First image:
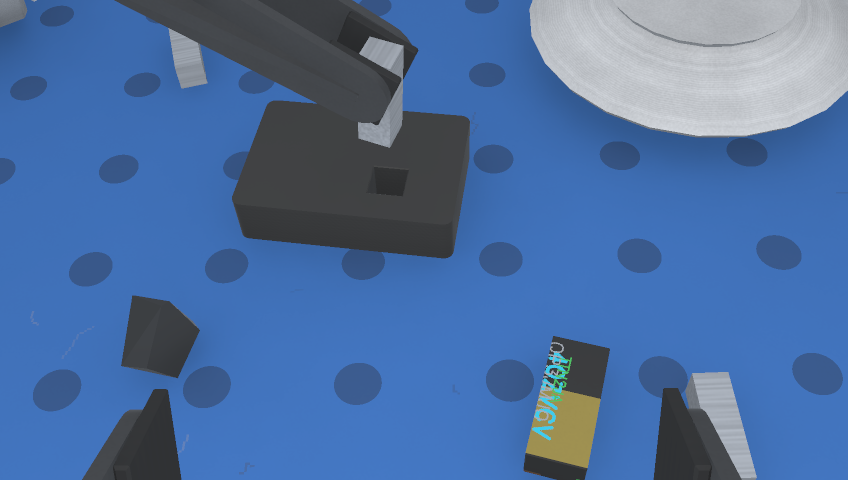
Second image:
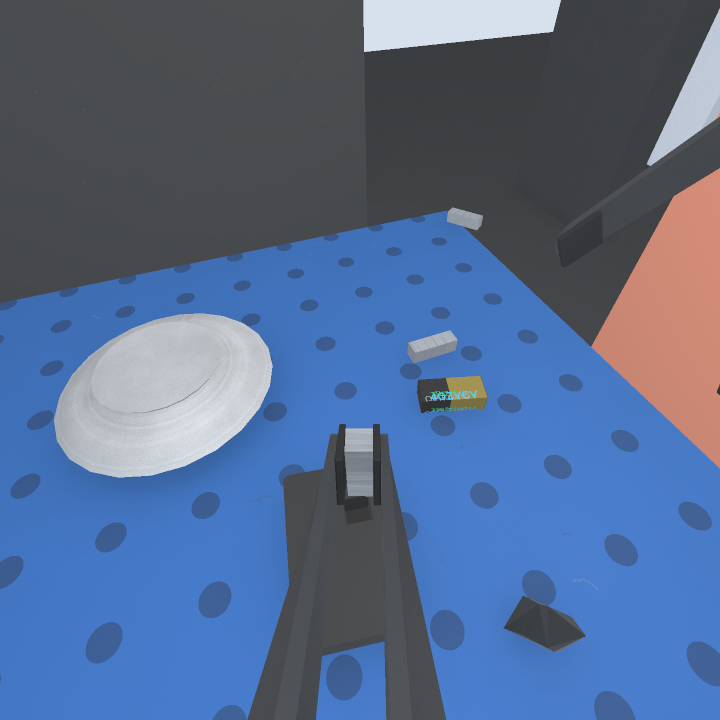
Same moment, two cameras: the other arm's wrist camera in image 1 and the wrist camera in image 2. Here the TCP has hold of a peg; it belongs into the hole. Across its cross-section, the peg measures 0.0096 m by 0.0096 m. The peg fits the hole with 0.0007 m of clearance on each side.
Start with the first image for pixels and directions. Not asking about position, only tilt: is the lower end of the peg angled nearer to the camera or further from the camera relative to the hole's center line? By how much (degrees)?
Further, 2°
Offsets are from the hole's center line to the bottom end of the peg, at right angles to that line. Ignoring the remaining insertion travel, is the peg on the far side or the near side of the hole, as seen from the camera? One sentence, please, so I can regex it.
It is on the near side.
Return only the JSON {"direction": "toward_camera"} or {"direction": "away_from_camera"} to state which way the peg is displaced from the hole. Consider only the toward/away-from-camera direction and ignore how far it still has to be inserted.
{"direction": "toward_camera"}
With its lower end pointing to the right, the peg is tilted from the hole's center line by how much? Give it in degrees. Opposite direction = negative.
-4
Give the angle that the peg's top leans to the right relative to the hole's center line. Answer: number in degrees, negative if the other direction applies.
4
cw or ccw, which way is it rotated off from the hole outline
cw
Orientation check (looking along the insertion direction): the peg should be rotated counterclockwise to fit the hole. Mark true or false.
True
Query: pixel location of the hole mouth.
(387, 180)
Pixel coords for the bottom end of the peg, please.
(380, 131)
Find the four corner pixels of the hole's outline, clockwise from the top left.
(373, 166), (408, 169), (402, 195), (367, 192)
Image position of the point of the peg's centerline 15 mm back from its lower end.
(380, 93)
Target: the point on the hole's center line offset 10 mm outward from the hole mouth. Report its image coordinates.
(385, 158)
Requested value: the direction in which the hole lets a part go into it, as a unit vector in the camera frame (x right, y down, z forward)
[0.03, 0.62, 0.78]
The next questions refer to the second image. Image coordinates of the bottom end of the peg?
(360, 484)
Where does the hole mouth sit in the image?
(357, 509)
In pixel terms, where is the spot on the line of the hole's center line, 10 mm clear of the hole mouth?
(356, 499)
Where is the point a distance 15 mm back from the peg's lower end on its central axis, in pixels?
(359, 463)
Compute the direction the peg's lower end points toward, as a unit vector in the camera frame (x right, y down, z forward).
[0.01, 0.74, 0.68]
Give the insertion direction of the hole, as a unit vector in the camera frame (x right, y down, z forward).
[0.02, 0.68, 0.73]
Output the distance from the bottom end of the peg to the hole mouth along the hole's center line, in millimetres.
23.0 mm
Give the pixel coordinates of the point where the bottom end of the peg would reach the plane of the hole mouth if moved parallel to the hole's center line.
(362, 508)
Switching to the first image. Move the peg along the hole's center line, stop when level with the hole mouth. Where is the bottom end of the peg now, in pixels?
(385, 185)
